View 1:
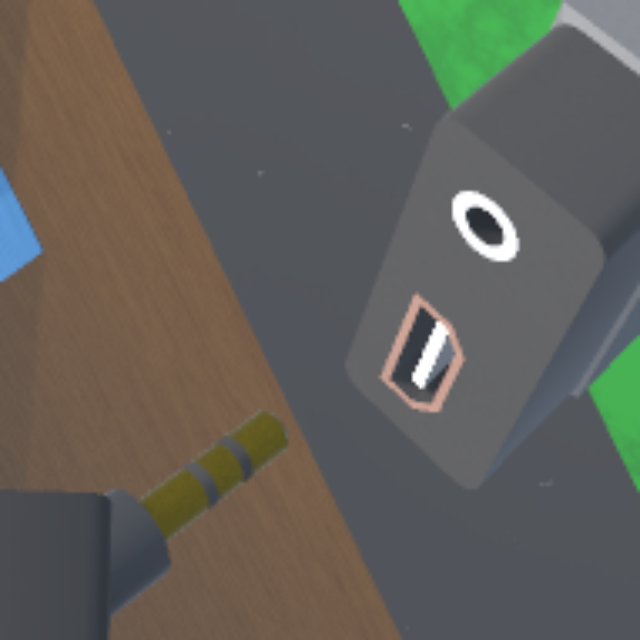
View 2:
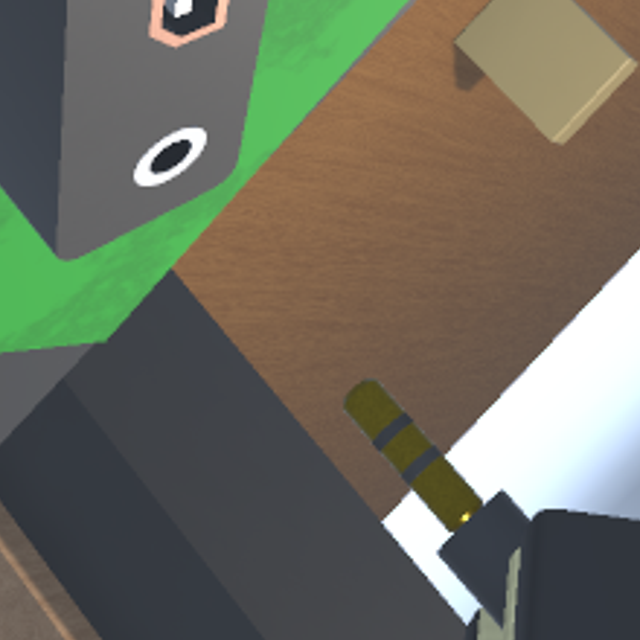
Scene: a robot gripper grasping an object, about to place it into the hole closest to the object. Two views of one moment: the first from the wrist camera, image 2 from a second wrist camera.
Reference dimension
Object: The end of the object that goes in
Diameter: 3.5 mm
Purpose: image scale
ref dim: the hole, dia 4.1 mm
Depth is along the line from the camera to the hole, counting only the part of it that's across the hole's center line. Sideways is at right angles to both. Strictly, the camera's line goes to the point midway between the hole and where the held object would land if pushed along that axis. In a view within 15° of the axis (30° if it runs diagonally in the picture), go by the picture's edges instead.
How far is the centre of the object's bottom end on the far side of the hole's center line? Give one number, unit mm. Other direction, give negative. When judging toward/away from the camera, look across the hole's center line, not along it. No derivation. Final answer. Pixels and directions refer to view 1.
-0.1
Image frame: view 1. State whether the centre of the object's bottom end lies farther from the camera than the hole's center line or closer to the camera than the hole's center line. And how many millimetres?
0.1 mm closer
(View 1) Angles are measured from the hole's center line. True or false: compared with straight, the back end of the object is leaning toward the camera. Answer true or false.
true
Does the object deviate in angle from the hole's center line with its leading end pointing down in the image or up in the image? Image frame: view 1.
Down
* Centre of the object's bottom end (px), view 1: [276, 427]
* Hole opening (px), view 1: [484, 226]
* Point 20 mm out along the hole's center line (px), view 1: [328, 365]
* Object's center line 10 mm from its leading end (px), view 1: [179, 500]
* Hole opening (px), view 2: [170, 156]
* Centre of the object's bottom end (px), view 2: [355, 389]
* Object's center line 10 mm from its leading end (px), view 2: [436, 482]
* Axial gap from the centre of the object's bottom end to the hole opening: 26.9 mm
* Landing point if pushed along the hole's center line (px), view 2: [161, 160]
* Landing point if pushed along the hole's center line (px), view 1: [492, 234]
